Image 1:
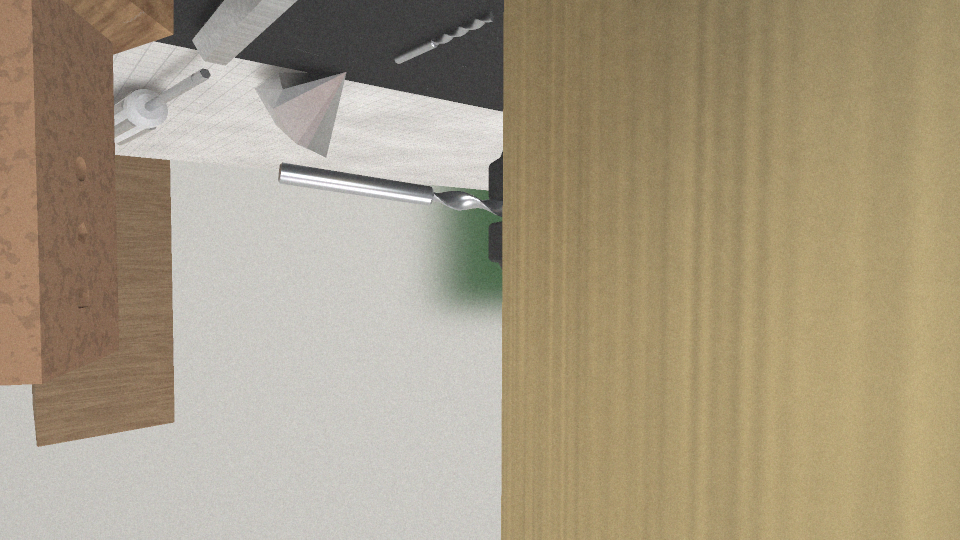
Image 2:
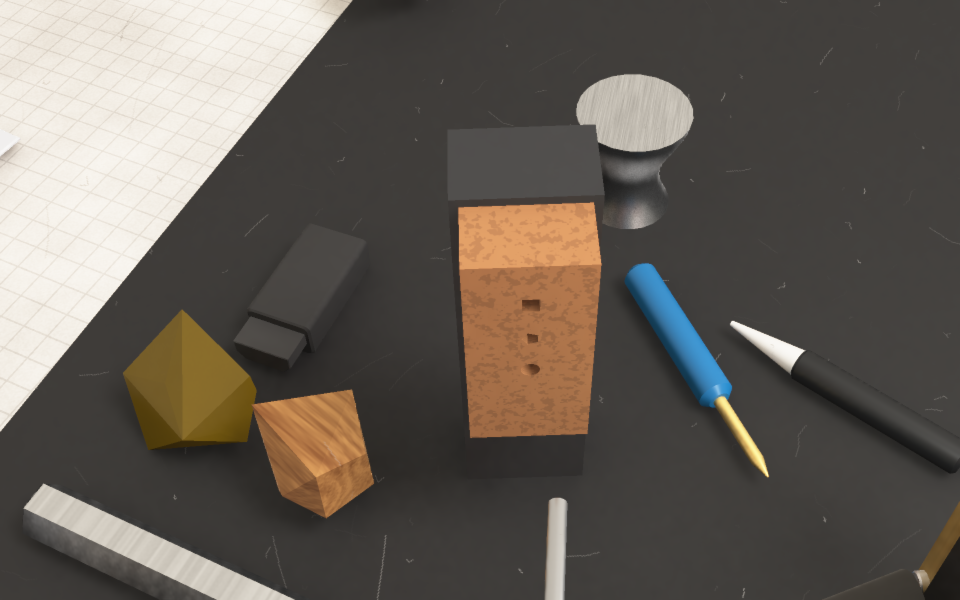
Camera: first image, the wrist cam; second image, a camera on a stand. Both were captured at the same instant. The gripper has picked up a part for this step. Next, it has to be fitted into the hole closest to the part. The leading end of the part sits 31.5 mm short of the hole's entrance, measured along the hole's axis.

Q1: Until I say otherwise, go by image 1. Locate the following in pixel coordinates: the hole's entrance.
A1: (80, 169)

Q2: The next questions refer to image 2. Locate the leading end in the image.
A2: (557, 501)

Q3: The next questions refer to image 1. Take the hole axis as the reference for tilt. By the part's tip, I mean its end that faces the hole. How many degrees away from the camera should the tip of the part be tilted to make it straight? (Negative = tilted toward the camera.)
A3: 5°

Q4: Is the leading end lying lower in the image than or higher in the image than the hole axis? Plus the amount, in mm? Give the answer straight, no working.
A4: 0 mm

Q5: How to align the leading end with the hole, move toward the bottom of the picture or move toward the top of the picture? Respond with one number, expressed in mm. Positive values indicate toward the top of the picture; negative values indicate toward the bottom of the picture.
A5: 0

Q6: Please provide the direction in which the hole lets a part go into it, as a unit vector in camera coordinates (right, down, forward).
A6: [-0.97, 0.00, -0.22]

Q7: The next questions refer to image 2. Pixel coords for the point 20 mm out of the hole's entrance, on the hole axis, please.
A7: (535, 451)

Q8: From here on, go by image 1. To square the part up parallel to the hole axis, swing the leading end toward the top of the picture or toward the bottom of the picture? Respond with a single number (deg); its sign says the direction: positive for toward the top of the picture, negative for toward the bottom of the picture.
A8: -7

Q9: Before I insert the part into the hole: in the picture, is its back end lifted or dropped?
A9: Dropped

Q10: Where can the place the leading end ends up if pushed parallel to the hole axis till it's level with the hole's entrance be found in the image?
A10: (69, 165)

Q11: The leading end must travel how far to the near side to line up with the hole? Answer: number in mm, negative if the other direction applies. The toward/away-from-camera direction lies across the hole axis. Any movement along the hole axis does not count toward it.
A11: -4

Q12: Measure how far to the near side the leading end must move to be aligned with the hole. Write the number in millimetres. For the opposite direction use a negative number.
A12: -4

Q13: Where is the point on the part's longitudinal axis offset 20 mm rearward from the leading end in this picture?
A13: (394, 190)

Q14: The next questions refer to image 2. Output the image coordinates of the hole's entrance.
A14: (530, 369)

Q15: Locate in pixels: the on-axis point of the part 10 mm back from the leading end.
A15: (556, 546)

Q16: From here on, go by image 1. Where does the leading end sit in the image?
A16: (279, 172)

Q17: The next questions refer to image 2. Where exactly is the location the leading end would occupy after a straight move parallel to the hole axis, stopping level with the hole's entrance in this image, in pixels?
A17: (548, 369)
